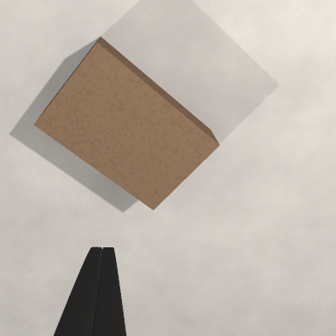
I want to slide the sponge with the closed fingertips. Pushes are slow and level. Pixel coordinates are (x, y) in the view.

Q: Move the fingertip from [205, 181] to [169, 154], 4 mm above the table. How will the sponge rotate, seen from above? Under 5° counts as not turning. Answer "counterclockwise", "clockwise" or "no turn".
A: no turn
